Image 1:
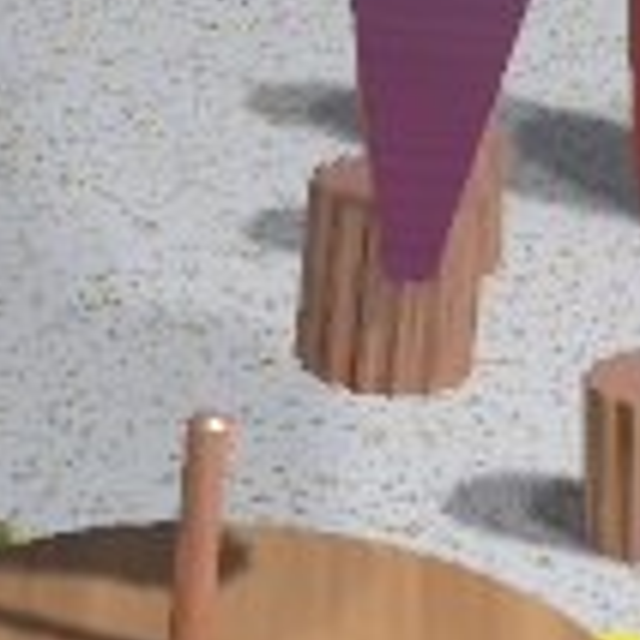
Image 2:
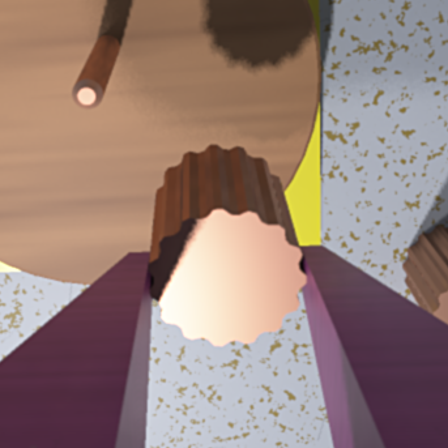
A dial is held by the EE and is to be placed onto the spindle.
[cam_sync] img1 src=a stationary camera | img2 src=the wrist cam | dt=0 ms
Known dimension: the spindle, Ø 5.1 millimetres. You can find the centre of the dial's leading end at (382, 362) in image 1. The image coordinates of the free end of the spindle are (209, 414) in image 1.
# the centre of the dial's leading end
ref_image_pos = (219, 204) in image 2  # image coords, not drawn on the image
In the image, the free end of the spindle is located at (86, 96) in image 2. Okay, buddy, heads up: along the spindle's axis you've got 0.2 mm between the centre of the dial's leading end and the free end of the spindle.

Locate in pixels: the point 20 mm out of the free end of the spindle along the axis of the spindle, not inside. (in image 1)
(222, 256)
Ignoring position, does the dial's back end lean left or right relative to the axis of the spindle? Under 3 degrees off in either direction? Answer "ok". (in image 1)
ok
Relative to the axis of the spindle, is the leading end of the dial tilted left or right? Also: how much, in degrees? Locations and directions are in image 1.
0.0 degrees
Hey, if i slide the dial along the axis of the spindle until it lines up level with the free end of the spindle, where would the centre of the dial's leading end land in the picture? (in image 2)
(219, 203)
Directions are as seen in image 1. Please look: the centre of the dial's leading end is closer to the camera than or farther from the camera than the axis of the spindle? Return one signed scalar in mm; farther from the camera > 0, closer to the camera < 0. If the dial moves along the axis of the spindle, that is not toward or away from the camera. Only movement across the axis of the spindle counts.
20.5
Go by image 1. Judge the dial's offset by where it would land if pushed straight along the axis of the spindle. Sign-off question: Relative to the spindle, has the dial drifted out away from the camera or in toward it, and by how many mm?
Out away from the camera, 20.5 mm
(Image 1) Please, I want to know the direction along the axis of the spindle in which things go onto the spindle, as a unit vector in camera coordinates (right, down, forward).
[-0.07, 0.96, 0.28]
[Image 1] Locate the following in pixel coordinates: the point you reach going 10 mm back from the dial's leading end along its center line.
(390, 286)
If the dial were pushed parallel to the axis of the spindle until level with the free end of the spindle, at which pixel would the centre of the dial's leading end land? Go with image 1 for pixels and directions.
(382, 363)
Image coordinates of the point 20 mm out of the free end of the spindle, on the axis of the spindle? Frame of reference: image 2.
(66, 142)
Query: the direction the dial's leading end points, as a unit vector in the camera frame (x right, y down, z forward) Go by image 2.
[0.04, -0.35, 0.94]
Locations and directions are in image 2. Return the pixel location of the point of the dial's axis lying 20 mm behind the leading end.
(225, 267)
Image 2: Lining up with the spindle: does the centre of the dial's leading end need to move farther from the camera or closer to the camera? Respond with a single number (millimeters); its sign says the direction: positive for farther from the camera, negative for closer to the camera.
-16.2
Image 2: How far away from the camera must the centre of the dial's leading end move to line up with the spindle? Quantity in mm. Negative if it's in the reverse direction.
-16.2
